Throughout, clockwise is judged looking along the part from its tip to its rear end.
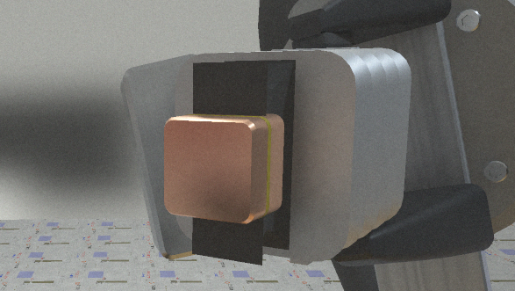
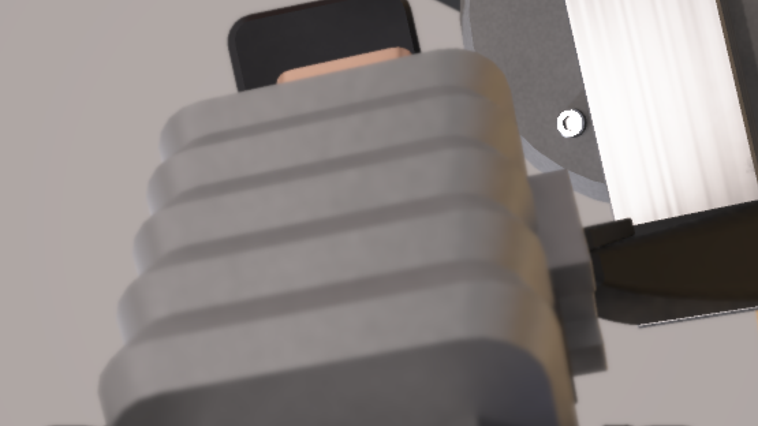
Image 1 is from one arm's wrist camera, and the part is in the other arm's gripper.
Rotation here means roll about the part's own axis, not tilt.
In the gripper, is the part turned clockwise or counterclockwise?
clockwise
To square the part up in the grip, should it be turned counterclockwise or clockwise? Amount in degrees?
counterclockwise, 14 degrees
